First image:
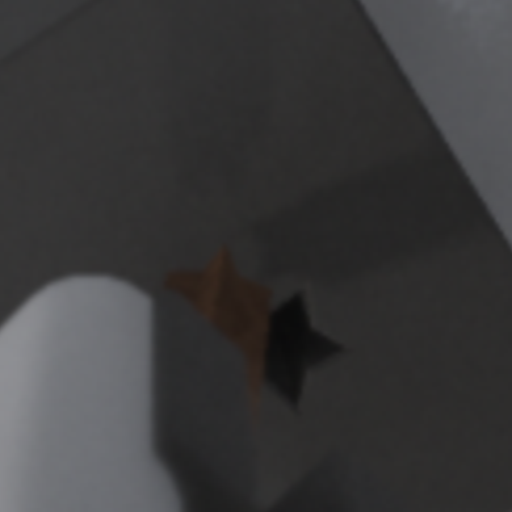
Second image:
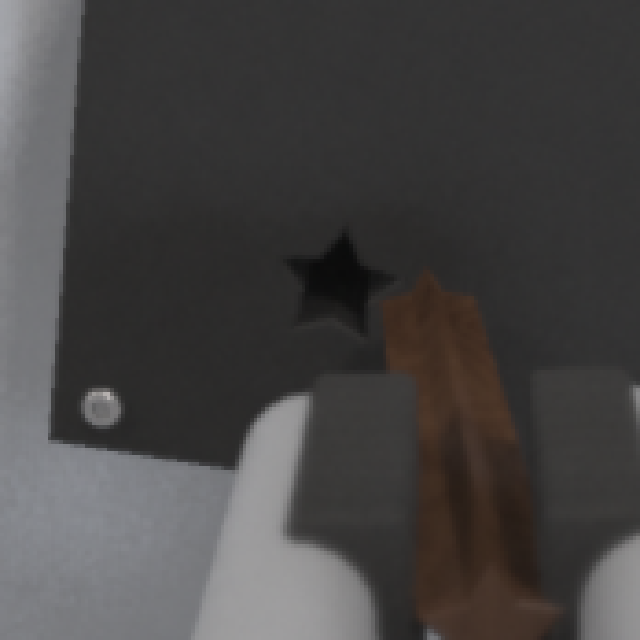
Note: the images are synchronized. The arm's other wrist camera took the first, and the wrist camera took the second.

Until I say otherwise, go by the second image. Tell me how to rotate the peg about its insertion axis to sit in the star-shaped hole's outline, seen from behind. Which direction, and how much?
Clockwise, 12 degrees
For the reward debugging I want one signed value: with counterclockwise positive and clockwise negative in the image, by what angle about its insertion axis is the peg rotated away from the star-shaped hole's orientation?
12°
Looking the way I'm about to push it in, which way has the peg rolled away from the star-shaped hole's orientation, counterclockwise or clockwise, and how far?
Counterclockwise, 12°.
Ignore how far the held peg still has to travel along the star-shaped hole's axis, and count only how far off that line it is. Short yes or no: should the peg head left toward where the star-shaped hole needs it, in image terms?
Yes
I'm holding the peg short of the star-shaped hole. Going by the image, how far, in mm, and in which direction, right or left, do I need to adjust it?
9.6 mm, left
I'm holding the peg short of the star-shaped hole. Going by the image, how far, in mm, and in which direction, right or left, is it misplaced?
9.6 mm, right
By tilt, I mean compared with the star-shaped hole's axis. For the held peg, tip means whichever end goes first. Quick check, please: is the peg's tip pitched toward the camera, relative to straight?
No
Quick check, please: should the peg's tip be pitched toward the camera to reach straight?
Yes
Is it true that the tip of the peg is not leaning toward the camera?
Yes
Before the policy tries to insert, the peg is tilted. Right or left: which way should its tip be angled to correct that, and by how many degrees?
Right, 3 degrees
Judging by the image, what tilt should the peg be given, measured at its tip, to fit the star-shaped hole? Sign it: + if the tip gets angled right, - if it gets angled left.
3°
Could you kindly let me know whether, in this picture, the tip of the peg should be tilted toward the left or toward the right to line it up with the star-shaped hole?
The tip should be tilted toward the right.
